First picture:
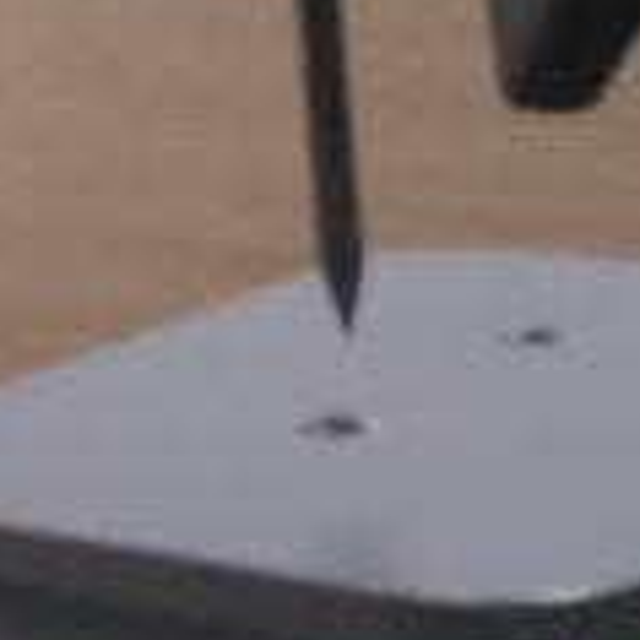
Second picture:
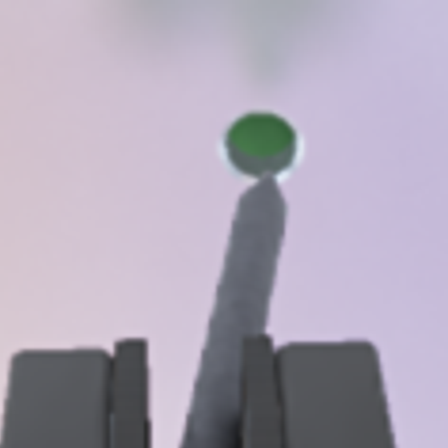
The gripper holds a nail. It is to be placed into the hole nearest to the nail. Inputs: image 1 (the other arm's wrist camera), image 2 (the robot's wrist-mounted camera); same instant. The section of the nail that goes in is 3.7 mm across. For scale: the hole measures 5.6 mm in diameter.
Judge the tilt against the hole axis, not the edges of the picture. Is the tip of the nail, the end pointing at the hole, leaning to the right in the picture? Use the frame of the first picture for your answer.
Yes

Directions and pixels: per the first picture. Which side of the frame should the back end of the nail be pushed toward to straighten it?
Right

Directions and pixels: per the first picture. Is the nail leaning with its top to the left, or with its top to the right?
Top to the left

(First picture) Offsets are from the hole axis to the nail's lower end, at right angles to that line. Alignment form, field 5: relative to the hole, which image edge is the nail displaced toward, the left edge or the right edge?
Right edge

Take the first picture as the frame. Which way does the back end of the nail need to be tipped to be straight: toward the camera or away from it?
The back end needs to be tipped toward the camera.

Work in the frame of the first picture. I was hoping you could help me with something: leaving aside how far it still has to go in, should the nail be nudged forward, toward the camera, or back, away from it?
back
